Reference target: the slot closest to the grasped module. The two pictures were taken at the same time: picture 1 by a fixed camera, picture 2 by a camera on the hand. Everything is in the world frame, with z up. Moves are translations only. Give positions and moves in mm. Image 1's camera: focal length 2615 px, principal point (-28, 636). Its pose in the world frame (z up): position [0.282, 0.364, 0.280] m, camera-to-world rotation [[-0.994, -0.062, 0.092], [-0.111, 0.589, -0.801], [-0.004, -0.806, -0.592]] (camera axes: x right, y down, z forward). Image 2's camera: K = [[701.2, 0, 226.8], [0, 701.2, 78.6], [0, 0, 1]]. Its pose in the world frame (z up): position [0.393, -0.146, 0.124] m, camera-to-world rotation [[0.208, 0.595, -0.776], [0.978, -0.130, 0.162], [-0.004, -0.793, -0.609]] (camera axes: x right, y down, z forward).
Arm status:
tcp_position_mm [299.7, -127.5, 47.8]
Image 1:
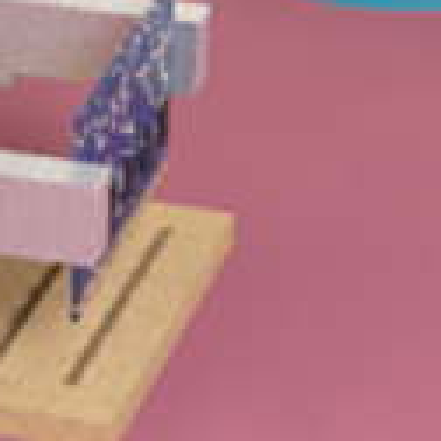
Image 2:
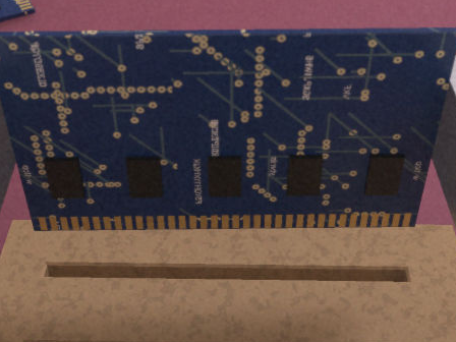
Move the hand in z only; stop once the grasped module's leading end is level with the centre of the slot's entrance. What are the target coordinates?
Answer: [299.7, -127.5, 33.8]
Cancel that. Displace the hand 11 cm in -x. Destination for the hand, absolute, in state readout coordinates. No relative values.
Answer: [189.7, -127.5, 47.8]
